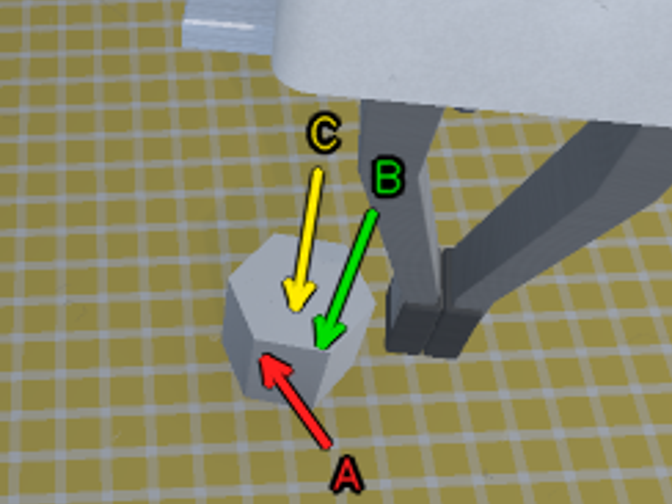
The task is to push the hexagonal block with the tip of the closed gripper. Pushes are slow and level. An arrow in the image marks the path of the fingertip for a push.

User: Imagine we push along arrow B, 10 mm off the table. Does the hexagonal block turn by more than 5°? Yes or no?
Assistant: Yes
